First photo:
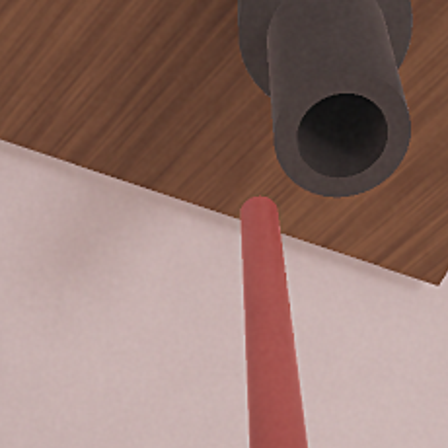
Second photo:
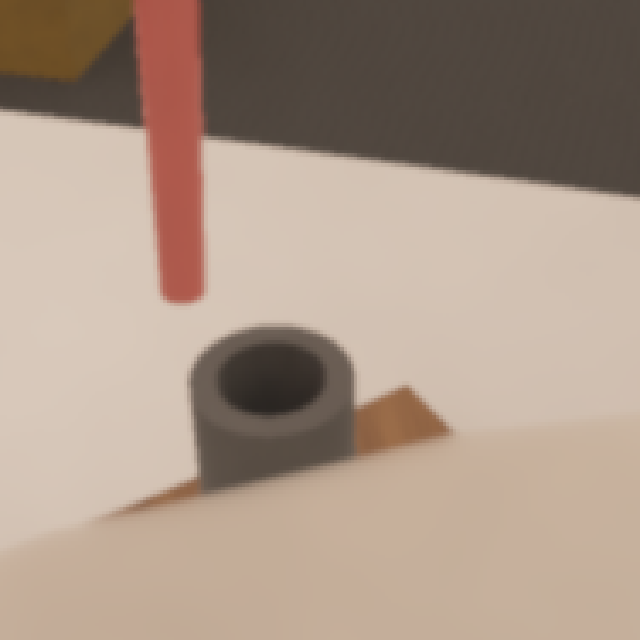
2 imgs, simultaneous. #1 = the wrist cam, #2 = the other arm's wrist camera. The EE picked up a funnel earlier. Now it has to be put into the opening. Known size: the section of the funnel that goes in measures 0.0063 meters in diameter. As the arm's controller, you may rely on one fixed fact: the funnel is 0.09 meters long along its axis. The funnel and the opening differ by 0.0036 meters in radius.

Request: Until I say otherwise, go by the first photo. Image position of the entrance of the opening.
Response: (342, 136)
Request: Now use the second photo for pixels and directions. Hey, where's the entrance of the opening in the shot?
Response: (271, 378)
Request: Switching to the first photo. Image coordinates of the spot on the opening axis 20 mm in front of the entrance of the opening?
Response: (353, 207)
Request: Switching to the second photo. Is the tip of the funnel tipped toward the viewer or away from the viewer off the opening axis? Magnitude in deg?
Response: 0°
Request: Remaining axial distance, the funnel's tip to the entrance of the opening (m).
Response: 0.0218 m
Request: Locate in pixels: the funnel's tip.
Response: (182, 290)
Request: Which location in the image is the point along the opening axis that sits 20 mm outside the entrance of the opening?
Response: (262, 245)
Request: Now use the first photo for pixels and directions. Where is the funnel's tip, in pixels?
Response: (259, 212)
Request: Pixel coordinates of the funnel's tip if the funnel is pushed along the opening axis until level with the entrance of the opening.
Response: (255, 135)
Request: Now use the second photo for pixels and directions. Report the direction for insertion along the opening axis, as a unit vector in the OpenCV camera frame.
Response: [0.09, 0.82, 0.56]
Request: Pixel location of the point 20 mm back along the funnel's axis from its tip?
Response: (173, 130)
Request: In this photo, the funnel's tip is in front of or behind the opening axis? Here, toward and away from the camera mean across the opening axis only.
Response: in front
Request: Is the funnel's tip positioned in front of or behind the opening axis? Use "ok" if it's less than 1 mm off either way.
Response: in front
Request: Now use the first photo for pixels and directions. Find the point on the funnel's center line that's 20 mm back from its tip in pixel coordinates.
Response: (266, 304)
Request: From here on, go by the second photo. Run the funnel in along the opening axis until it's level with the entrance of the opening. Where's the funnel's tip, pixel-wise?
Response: (199, 436)
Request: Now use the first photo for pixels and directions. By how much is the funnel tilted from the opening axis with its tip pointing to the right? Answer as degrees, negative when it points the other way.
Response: -1
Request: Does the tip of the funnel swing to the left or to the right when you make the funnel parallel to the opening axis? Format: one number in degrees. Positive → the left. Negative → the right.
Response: -1
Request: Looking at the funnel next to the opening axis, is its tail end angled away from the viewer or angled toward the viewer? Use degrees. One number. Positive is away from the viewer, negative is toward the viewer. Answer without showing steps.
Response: 2
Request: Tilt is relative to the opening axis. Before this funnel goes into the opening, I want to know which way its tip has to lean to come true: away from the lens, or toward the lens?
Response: Away from the lens
